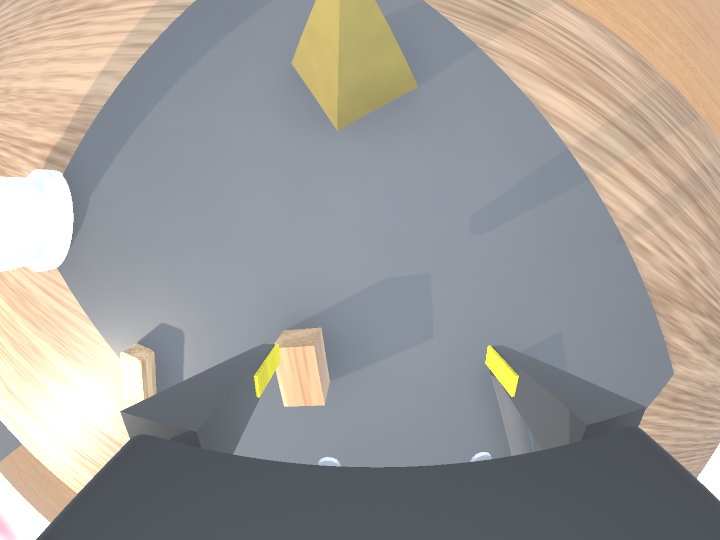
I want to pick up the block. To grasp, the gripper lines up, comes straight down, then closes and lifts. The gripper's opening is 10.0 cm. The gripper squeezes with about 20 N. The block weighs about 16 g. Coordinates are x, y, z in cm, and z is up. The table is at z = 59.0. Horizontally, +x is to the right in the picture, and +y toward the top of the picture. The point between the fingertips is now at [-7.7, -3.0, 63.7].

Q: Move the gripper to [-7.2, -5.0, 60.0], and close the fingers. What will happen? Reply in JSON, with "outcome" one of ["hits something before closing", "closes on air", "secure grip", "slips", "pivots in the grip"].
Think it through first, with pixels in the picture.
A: Open fingertips: [306, 359] and [470, 359]
Their height above the table: 1.0 cm
Way in: a finger hits the block at [299, 365].
Answer: {"outcome": "hits something before closing"}

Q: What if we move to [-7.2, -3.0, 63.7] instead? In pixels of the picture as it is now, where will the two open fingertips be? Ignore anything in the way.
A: [290, 353] and [496, 353]

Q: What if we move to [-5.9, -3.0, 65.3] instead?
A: [311, 370] and [532, 365]
